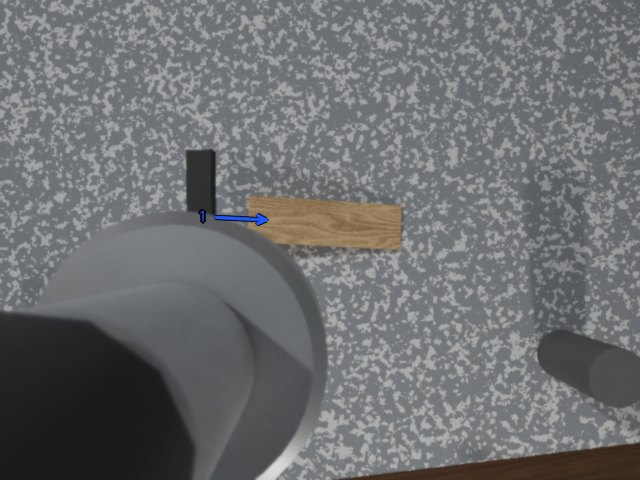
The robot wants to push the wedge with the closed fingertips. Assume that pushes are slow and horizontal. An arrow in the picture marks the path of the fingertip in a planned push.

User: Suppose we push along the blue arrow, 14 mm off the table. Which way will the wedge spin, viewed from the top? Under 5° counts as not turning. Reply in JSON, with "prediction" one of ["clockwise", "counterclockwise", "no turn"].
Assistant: {"prediction": "no turn"}
